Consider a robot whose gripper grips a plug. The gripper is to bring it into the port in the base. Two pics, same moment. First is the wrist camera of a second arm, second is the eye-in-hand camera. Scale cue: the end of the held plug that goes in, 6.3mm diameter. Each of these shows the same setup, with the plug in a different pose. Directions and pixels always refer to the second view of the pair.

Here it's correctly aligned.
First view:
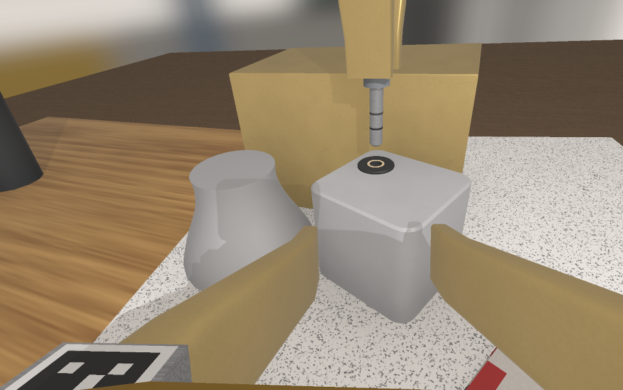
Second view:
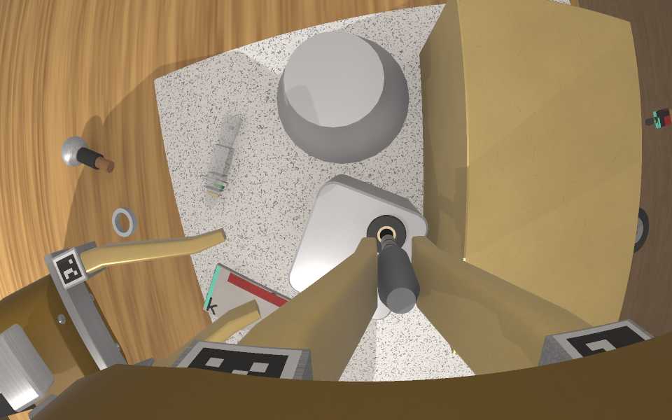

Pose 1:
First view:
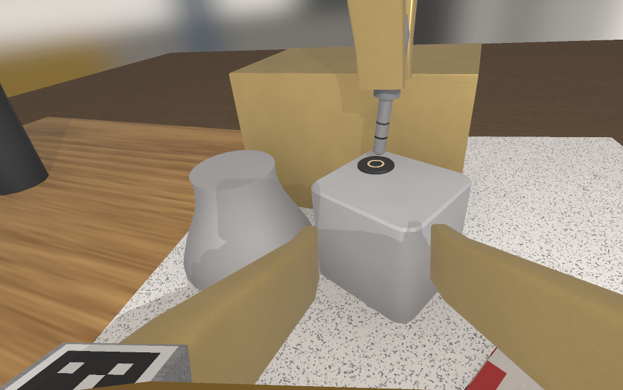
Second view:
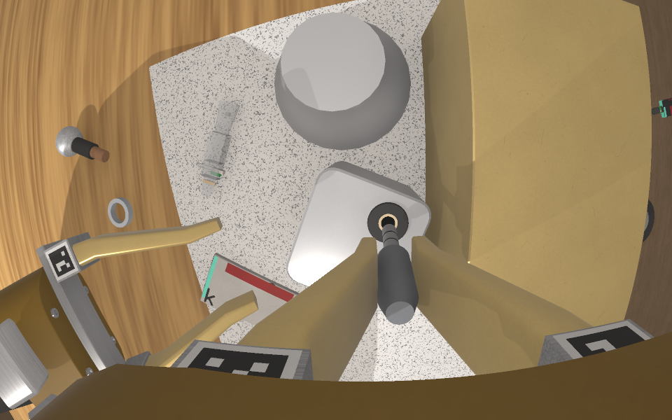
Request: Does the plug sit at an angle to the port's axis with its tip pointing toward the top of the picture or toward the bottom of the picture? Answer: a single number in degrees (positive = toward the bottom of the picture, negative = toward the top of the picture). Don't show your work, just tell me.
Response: -6
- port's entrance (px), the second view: (388, 223)
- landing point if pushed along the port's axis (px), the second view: (388, 226)
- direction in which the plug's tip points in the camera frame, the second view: [0.10, -0.31, 0.95]
